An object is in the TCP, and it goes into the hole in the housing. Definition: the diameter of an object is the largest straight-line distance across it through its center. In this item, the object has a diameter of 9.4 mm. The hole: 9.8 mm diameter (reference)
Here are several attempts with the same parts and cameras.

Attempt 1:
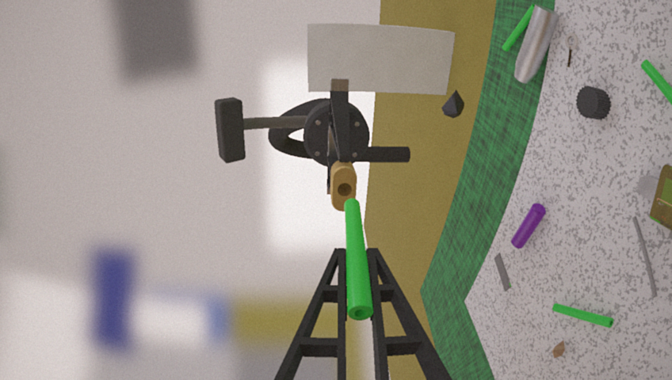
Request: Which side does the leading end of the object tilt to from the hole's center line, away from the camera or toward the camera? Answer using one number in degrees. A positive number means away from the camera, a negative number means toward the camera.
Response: -5.8
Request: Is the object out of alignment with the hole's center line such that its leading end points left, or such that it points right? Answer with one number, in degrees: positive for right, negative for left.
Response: 4.4
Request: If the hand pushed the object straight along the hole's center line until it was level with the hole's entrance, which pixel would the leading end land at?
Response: (348, 188)

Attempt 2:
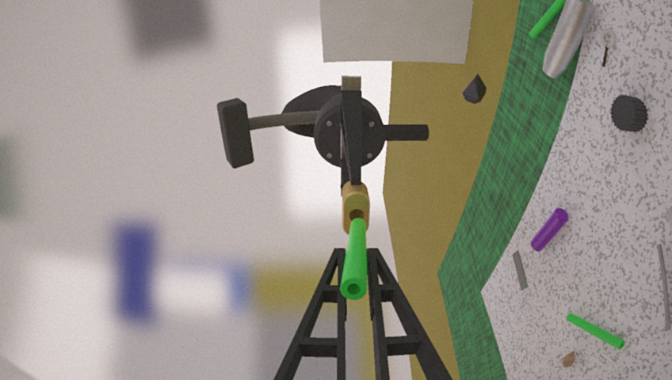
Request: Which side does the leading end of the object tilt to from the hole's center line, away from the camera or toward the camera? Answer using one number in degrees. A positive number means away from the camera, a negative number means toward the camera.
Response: 17.9
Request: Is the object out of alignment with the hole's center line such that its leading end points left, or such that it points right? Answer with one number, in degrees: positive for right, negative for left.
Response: 2.7
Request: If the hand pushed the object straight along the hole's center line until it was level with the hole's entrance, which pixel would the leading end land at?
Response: (357, 217)

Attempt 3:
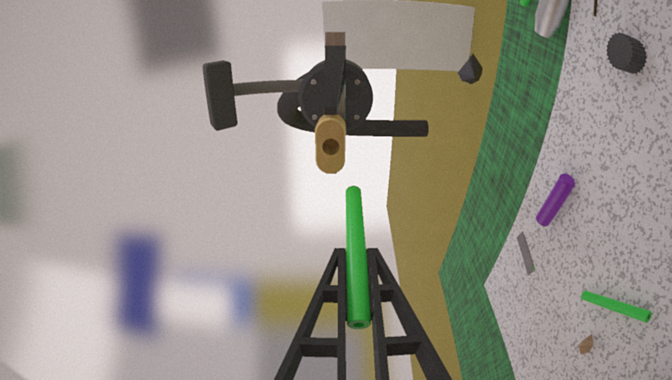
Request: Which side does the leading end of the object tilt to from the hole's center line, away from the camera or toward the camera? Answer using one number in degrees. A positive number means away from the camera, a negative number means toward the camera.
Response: -15.6
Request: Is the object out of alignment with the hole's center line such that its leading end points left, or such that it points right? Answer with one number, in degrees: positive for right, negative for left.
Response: -0.8
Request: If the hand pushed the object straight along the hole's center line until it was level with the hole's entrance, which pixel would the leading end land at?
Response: (352, 186)

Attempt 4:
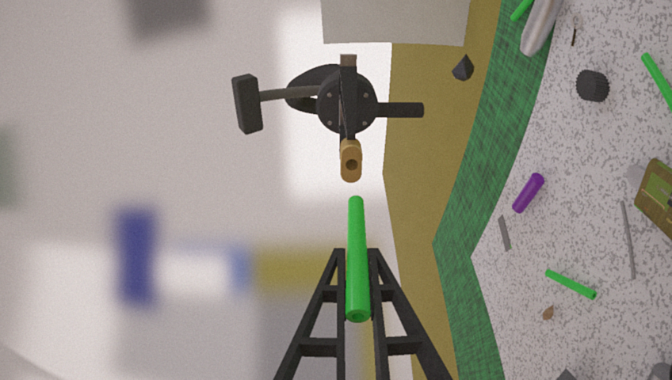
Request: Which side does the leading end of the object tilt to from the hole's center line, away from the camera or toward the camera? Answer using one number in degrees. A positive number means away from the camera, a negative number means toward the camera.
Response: 0.8
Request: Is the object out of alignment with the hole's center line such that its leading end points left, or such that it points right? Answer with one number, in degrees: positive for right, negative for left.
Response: 1.9
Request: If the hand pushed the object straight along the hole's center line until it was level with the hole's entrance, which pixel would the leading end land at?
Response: (351, 158)

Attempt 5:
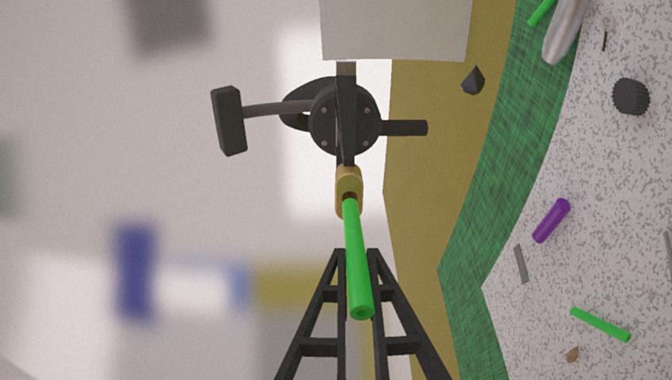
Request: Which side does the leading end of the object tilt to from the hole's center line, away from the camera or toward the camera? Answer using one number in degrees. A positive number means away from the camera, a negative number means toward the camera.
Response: -0.1
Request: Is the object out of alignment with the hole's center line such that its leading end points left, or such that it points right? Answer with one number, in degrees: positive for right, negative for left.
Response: -1.4
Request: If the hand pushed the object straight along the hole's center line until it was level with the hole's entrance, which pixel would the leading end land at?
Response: (349, 200)

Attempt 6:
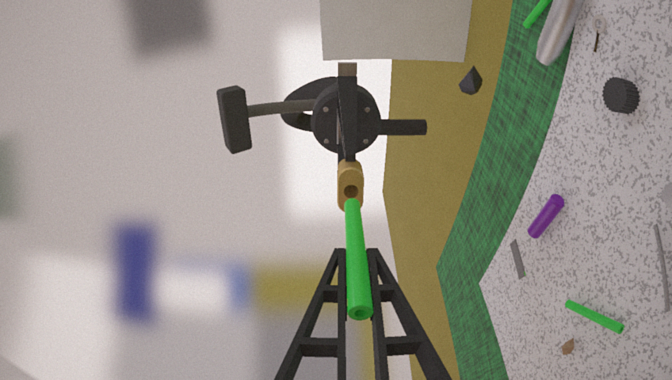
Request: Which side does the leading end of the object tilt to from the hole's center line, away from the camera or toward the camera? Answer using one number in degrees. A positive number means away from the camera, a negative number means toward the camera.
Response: 0.0
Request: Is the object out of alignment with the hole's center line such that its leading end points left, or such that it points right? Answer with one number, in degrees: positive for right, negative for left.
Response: 0.0
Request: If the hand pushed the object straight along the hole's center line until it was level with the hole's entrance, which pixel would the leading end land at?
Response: (351, 191)

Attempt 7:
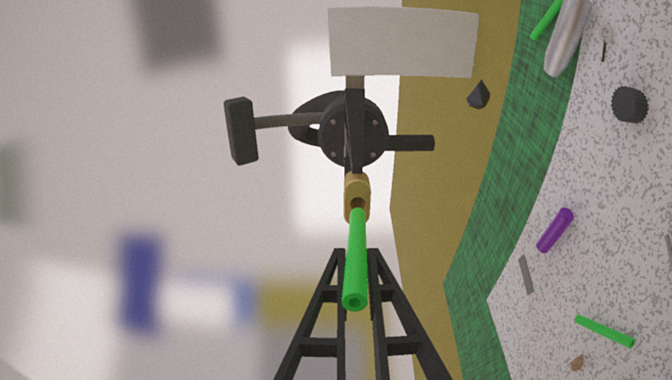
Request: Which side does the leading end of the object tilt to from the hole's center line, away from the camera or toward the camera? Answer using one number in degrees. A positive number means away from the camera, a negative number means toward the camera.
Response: 5.5
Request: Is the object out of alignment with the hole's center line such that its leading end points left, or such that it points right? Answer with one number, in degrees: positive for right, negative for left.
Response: 2.1
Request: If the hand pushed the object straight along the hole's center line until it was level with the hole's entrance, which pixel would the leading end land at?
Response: (357, 206)

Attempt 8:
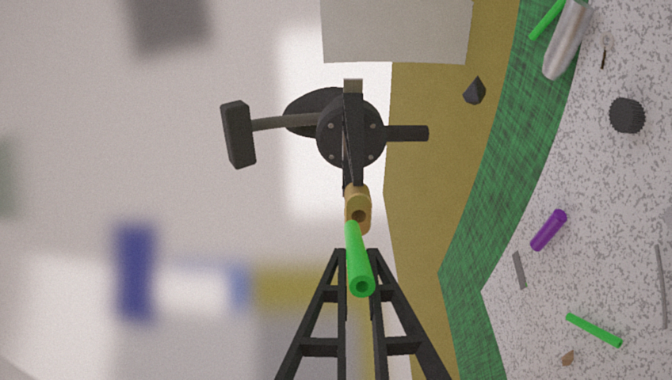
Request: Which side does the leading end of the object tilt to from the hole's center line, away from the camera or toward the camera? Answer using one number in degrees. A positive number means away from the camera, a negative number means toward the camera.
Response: 18.8
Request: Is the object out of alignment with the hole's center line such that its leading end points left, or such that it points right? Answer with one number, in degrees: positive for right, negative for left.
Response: -2.2
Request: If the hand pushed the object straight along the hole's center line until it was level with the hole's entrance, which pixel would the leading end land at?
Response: (350, 216)
